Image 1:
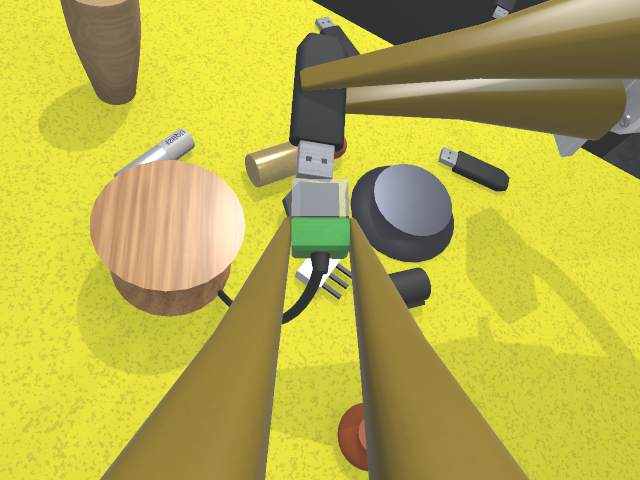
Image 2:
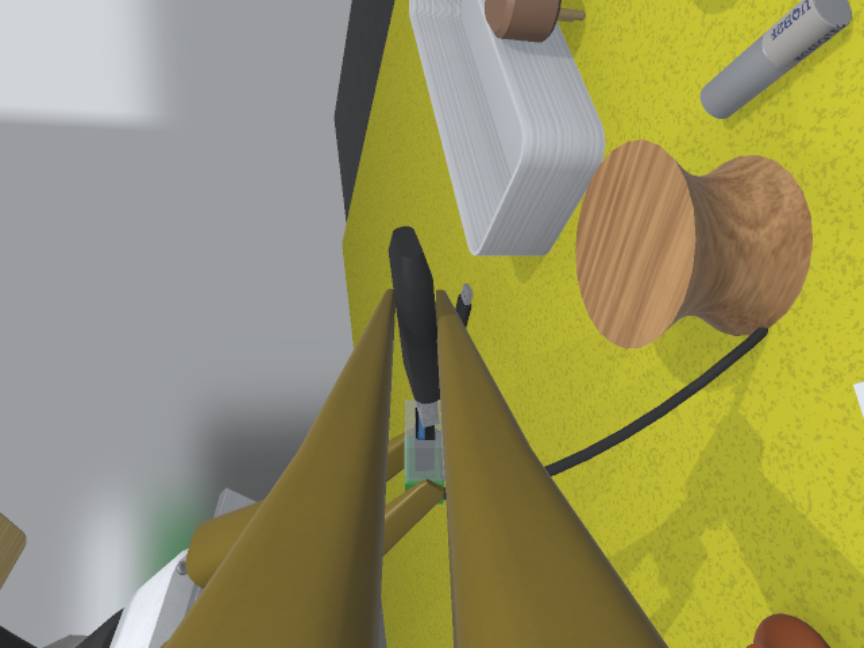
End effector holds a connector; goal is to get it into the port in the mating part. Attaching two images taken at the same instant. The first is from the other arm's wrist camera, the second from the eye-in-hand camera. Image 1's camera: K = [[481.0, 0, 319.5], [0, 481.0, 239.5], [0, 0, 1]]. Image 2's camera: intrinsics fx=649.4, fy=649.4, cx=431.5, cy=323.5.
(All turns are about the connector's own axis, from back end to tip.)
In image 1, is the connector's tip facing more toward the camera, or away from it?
Toward
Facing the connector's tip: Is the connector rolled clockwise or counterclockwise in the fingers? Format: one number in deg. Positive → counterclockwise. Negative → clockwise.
-13
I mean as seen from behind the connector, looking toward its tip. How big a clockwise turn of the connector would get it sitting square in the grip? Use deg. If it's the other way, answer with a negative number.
13
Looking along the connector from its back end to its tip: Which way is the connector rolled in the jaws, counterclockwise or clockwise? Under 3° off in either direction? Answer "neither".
Counterclockwise
